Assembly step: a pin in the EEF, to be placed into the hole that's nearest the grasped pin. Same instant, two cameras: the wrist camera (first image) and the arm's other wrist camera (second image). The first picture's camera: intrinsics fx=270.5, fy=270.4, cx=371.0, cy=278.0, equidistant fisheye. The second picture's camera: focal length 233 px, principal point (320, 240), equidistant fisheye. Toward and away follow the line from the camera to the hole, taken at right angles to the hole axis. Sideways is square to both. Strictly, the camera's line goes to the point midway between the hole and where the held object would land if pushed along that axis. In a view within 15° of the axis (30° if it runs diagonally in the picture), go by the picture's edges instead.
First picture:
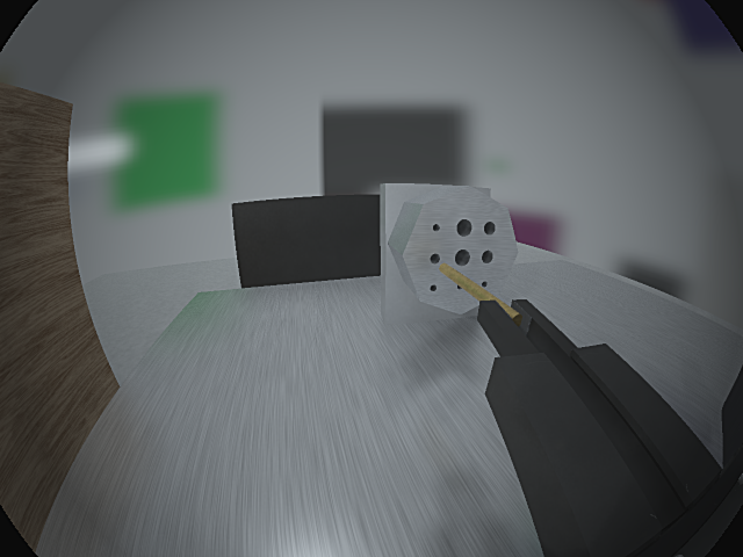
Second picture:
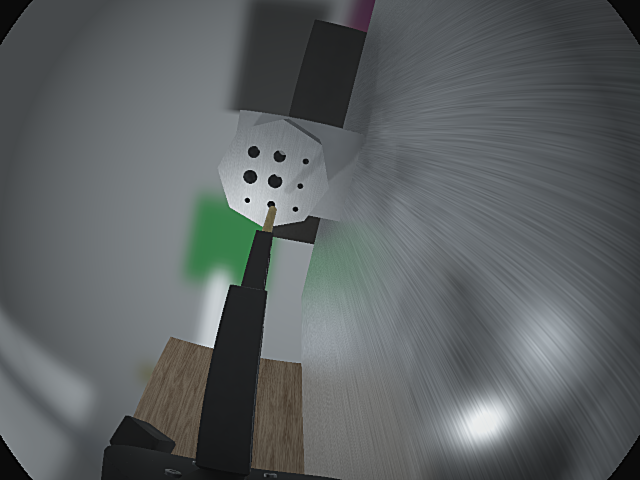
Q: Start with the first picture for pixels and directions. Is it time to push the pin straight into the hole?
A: No. Swing the pin's tail end 3 degrees left, pivoting on its tip. Shift the pin 1.3 mm left and 3.2 mm up in the image. Then push it straight in.
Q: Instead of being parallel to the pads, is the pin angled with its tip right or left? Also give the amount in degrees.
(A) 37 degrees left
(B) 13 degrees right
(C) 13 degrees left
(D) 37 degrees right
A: C
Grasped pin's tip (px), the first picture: (443, 268)
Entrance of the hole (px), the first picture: (435, 258)
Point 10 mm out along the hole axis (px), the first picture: (440, 262)
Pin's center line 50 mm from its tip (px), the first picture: (485, 297)
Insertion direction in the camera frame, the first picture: [-0.15, -0.30, 0.94]
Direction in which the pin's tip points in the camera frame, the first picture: [-0.19, -0.33, 0.93]
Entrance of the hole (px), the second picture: (271, 204)
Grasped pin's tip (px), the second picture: (272, 209)
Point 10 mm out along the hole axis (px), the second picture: (269, 209)
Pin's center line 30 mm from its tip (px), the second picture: (268, 225)
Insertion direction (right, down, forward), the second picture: [-0.04, -0.51, 0.86]
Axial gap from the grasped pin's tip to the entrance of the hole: 12.9 mm
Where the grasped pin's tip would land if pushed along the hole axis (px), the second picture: (274, 204)
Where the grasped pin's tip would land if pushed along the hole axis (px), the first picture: (436, 263)
